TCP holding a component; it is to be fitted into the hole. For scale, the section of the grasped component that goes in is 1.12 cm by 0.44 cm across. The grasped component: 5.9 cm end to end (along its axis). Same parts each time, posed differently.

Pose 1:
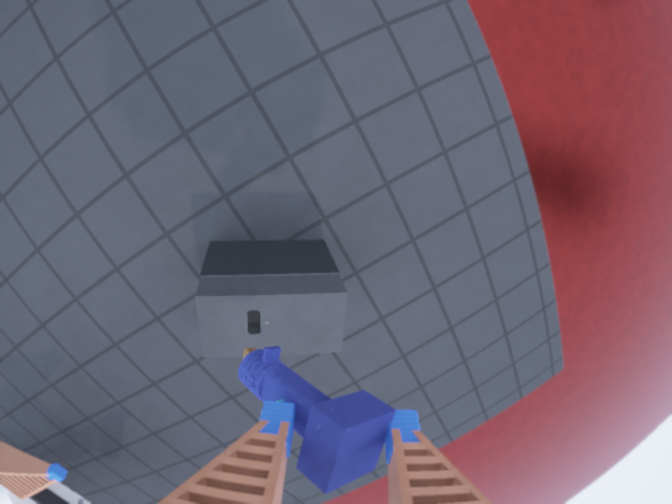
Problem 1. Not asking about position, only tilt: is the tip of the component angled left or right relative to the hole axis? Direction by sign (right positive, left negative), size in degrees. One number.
-31
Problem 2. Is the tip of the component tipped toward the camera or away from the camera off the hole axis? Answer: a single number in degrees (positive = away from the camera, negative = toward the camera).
7
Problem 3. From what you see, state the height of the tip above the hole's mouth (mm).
29.6 mm

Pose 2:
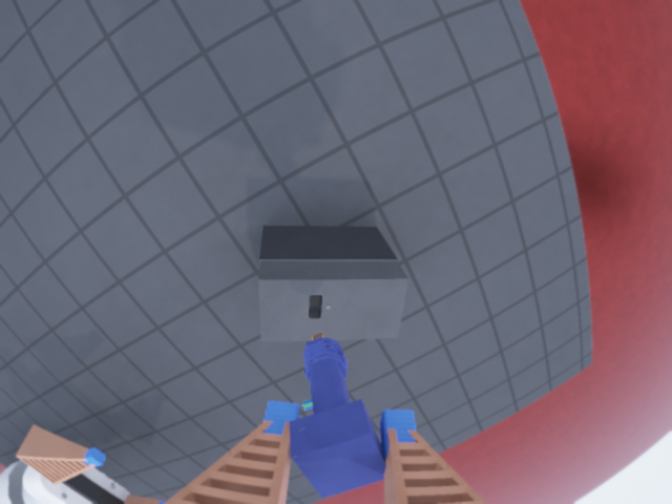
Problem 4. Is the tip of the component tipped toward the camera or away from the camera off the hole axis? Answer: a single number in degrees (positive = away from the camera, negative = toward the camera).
3
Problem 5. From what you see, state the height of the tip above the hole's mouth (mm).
26.2 mm

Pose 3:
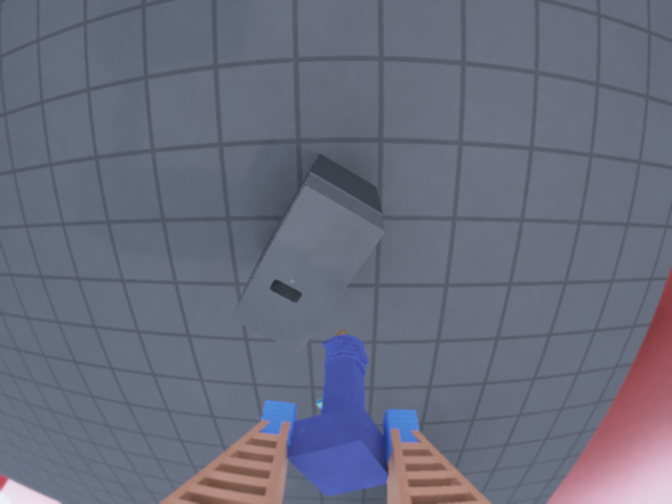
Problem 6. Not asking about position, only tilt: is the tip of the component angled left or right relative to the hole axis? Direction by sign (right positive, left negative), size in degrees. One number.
0
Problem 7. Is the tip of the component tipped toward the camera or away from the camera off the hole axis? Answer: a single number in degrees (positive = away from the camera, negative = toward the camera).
0
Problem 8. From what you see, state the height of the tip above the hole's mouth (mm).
10.6 mm

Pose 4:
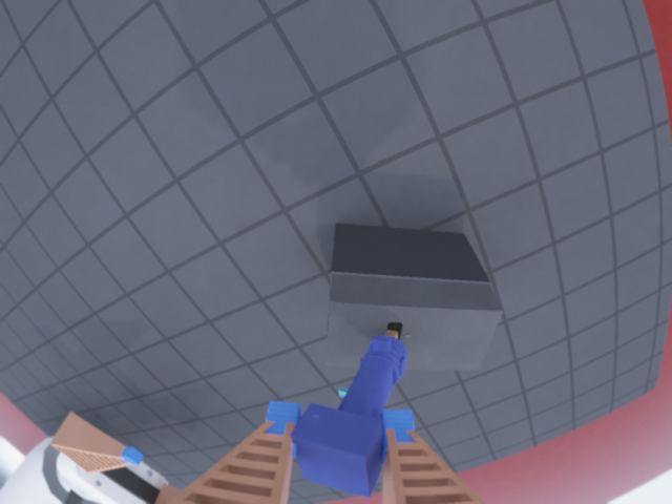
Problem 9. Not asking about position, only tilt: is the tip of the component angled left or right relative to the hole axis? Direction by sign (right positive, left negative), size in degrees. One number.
20
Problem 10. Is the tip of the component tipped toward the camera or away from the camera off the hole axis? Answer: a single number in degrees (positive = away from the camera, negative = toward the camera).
6
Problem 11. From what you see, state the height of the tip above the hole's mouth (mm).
2.1 mm

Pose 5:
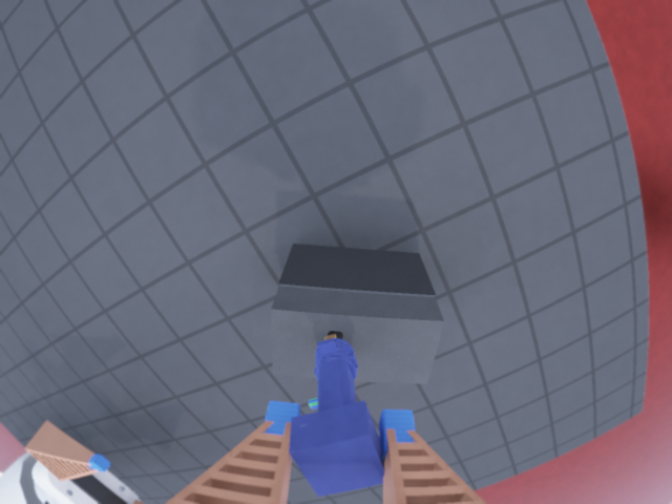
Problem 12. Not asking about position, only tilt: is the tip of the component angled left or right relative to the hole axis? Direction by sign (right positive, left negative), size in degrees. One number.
-4
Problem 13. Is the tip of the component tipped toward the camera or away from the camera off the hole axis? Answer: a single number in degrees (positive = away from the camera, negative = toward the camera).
3
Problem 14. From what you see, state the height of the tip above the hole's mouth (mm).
1.4 mm

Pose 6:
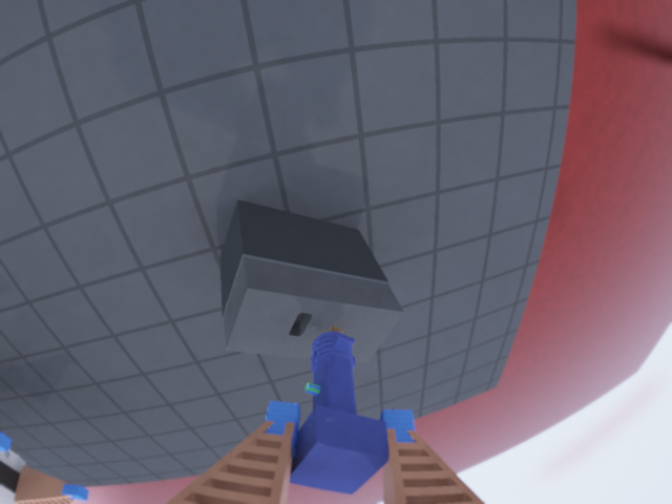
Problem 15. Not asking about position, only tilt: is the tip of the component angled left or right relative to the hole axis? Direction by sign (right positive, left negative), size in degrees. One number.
11
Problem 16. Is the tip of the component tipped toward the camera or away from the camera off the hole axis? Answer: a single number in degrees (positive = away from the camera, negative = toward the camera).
12
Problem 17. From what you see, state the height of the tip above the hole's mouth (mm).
6.0 mm

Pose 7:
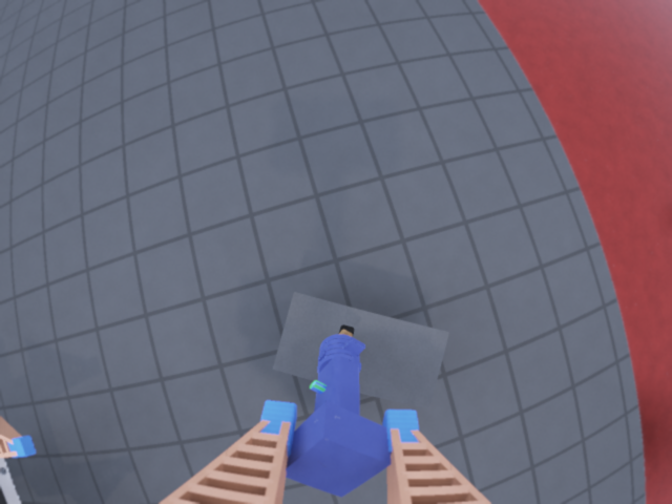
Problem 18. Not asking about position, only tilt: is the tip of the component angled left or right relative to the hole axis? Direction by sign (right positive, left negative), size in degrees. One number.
1
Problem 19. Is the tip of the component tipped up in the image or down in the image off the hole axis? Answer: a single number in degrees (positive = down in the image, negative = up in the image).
-35
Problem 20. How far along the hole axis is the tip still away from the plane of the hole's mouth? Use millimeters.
Hard to tell from nearly end-on: roughly 0 to 14 mm. A look from the side would help.

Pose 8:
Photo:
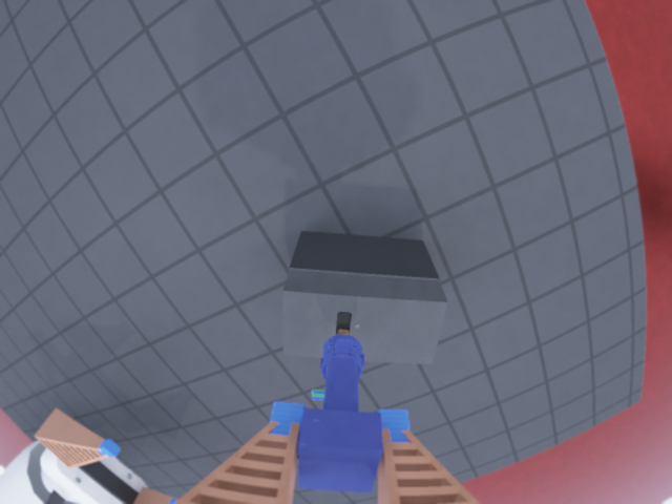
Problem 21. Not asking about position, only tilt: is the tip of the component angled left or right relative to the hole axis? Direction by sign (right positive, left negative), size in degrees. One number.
0
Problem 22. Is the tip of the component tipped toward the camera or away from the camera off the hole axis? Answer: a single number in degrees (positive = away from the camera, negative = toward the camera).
0
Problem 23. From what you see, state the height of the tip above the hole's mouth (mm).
10.8 mm
